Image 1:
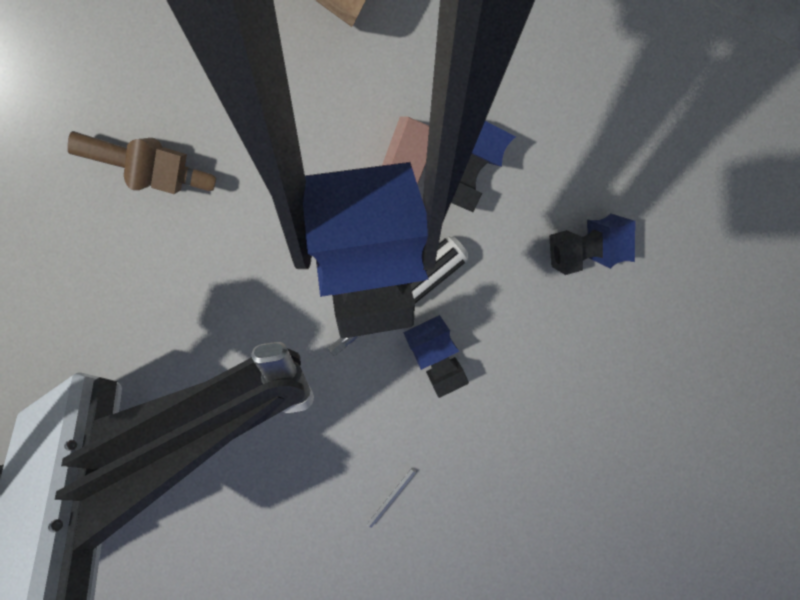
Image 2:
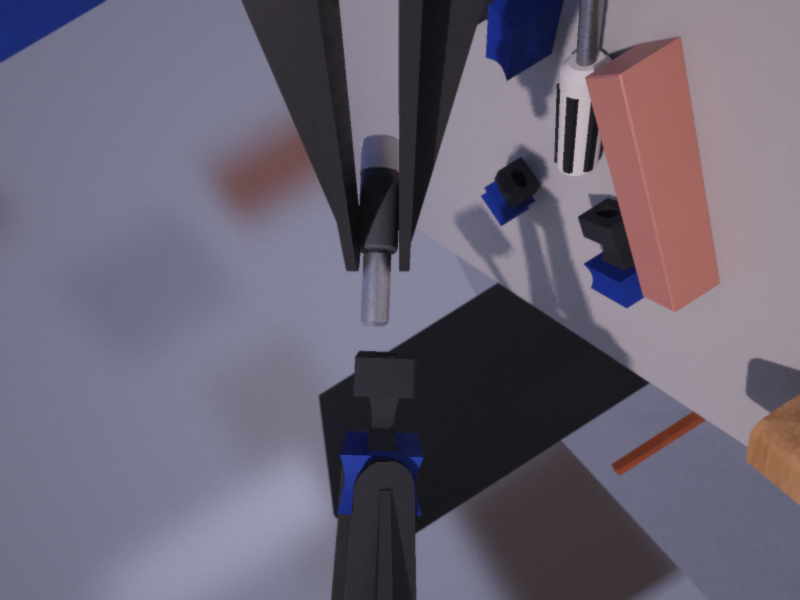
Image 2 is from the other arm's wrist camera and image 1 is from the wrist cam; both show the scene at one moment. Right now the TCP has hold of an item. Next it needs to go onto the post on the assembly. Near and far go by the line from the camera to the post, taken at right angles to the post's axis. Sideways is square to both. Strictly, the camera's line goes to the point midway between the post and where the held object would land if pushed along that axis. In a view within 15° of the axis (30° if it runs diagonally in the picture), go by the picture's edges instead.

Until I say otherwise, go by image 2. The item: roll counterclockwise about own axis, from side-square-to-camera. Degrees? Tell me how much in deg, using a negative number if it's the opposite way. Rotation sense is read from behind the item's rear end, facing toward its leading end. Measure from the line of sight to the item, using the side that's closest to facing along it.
-1
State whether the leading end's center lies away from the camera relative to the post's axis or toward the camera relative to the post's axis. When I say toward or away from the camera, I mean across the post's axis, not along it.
Away
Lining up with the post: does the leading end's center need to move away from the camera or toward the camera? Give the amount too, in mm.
35 mm toward
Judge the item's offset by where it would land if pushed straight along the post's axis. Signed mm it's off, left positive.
-4 mm
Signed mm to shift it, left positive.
4 mm
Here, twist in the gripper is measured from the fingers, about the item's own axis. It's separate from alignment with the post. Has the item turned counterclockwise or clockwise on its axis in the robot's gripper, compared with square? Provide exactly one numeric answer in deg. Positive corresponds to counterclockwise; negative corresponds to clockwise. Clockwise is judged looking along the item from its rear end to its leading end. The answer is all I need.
+10
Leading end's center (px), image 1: [372, 307]
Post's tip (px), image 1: [268, 350]
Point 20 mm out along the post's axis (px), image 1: [251, 319]
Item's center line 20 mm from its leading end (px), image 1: [369, 270]
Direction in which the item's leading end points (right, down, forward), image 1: [0.00, 0.54, 0.84]
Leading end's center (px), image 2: [385, 354]
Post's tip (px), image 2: [374, 326]
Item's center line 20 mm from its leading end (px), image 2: [382, 415]
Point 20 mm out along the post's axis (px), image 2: [370, 406]
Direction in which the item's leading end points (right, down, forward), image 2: [0.04, -1.00, 0.04]
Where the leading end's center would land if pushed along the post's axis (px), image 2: [386, 324]
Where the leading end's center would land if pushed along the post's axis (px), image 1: [374, 323]
